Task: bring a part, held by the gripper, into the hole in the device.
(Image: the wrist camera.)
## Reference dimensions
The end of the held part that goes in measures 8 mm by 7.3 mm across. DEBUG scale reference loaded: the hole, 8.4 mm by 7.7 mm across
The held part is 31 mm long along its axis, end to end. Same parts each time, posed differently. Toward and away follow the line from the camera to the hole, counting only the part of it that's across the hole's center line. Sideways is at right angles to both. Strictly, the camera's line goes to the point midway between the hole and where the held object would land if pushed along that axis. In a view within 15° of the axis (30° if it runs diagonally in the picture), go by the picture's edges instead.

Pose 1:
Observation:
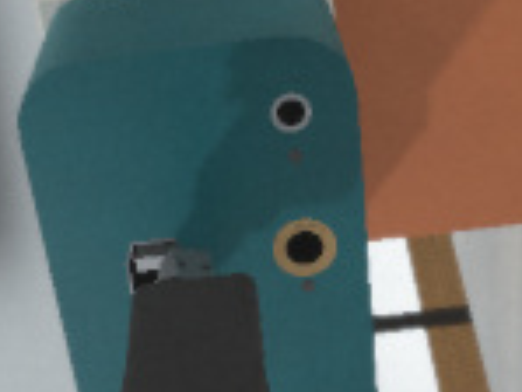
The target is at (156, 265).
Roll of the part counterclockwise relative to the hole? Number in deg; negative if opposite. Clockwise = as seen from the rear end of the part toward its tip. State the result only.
-19.6
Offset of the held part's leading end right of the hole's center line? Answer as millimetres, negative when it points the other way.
4.4
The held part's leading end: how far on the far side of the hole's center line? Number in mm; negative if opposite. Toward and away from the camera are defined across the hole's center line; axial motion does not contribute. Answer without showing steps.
-0.5
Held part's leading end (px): (185, 269)
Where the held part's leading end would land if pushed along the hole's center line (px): (185, 263)
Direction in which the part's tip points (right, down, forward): [-0.12, -0.50, 0.86]
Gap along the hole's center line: 1.7 mm

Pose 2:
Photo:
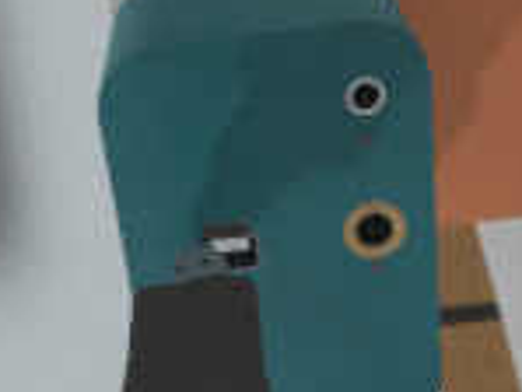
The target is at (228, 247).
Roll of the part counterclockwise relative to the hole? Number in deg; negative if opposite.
10.2
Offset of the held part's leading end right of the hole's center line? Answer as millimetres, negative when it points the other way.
-4.5
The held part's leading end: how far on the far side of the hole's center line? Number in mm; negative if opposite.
0.5
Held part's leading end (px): (200, 267)
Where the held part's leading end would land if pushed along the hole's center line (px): (200, 251)
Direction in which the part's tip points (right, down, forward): [-0.03, -0.51, 0.86]
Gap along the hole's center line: 5.4 mm

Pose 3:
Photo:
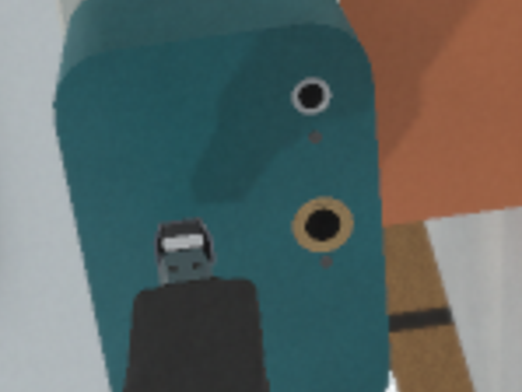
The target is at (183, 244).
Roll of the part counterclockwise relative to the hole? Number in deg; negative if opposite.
-1.2
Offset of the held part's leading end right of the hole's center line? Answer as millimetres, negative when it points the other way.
-0.1
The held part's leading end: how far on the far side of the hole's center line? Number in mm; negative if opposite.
-1.4
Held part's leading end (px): (184, 271)
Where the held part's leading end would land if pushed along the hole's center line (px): (182, 237)
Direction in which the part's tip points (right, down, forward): [-0.13, -0.48, 0.87]
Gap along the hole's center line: 11.6 mm

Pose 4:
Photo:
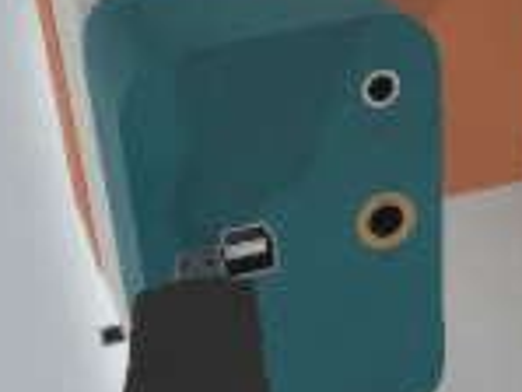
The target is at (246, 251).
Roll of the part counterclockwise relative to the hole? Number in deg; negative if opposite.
0.7
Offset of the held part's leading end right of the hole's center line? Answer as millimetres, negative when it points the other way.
-7.4
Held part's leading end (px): (200, 267)
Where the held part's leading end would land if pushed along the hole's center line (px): (198, 264)
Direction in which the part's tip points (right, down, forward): [-0.03, -0.51, 0.86]
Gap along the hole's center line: 1.0 mm

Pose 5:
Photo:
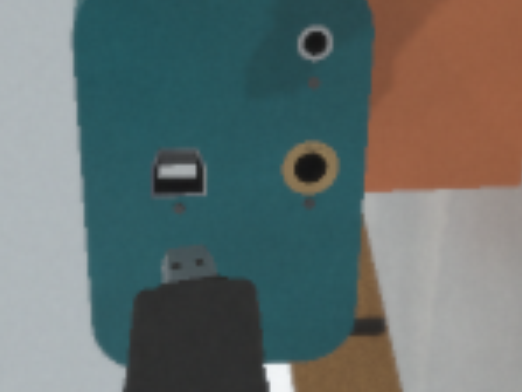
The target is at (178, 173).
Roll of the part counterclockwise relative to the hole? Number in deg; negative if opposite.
6.9
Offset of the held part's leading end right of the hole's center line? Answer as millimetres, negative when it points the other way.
-0.4
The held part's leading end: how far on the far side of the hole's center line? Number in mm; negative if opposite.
3.4
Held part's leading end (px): (188, 266)
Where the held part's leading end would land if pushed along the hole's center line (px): (178, 191)
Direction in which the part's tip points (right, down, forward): [-0.10, -0.51, 0.85]
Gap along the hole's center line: 26.9 mm

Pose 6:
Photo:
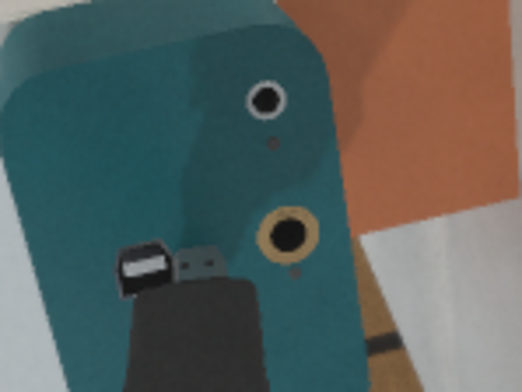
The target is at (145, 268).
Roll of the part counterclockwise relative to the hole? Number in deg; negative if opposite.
-2.8
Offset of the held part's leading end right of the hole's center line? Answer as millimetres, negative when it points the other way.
8.1
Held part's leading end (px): (200, 267)
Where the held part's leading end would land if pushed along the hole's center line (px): (197, 260)
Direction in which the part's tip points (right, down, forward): [-0.03, -0.51, 0.86]
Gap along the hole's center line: 2.7 mm

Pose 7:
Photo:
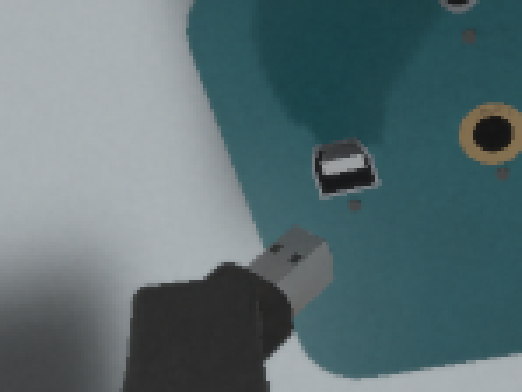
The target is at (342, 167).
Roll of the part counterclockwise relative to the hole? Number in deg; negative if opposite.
-19.8
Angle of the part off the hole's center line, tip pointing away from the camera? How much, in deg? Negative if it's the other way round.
-18.2
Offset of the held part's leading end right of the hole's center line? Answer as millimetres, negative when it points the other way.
-1.9
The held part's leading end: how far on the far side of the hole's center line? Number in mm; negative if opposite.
6.1
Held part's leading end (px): (312, 250)
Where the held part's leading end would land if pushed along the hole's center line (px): (323, 199)
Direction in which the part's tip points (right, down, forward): [0.66, -0.58, 0.48]
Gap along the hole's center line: 14.9 mm

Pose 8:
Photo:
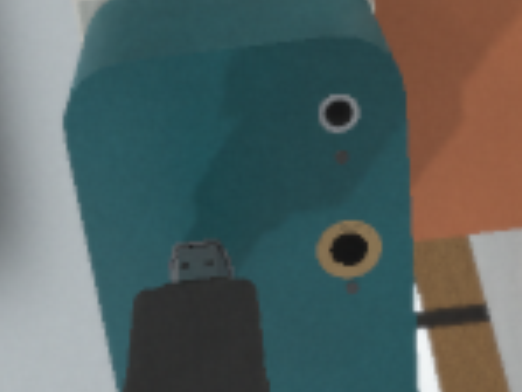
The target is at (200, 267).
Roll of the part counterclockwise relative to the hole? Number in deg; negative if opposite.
0.0
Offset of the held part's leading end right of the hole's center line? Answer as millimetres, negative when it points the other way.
0.0
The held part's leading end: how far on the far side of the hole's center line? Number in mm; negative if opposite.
0.0
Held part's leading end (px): (200, 267)
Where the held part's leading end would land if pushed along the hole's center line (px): (200, 267)
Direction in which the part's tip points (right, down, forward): [-0.03, -0.51, 0.86]
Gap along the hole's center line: 0.1 mm
